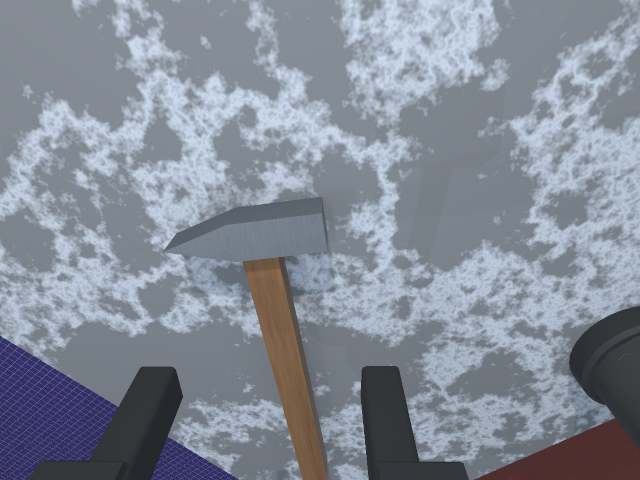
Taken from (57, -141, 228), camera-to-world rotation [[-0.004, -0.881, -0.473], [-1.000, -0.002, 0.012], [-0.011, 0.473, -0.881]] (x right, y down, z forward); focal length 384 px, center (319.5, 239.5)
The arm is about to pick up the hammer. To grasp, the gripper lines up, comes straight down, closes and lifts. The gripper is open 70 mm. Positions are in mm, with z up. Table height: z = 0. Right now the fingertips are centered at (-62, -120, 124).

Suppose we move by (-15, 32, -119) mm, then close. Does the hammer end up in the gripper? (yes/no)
yes

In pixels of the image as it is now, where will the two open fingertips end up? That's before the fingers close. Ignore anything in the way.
(195, 257) and (297, 256)

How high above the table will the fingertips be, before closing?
4 mm

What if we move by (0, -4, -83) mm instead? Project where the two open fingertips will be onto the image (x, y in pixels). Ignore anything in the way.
(234, 267) and (355, 266)

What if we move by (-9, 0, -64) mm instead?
(221, 300) and (350, 300)
